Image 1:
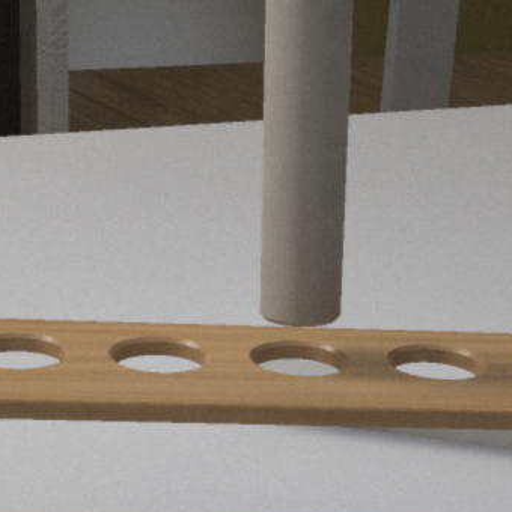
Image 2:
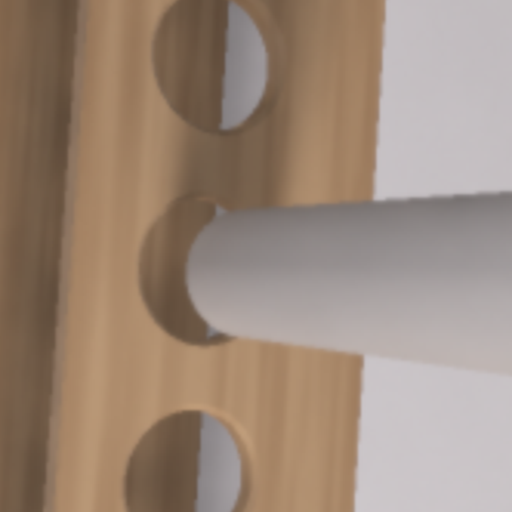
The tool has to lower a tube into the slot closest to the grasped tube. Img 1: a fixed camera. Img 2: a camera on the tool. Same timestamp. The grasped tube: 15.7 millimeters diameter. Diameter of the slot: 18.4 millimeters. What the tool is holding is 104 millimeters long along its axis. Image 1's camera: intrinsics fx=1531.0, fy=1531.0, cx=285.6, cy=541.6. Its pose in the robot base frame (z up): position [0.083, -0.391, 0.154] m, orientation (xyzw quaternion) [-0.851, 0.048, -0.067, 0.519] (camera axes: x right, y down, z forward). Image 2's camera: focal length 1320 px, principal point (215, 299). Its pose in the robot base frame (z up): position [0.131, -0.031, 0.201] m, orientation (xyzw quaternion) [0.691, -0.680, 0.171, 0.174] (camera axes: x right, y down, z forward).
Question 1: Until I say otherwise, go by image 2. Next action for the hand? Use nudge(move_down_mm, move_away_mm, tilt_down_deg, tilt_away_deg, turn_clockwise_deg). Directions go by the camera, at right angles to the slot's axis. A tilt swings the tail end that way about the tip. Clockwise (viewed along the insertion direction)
nudge(-0.6, -0.4, -1, 5, 0)
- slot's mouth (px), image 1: (299, 357)
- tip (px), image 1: (300, 317)
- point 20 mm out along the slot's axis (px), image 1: (306, 258)
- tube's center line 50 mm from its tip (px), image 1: (308, 47)
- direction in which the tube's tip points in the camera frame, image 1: [-0.03, 0.92, 0.39]
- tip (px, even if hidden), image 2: (241, 273)
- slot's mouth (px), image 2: (206, 269)
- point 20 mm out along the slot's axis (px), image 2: (287, 267)
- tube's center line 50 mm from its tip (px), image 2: (479, 282)
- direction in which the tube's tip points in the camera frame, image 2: [-0.40, -0.03, 0.91]
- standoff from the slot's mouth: 8 mm
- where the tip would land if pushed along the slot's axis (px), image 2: (209, 273)
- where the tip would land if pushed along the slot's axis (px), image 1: (297, 358)
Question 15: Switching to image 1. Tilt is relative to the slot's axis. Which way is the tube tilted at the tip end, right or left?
Right
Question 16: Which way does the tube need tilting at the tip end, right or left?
Left
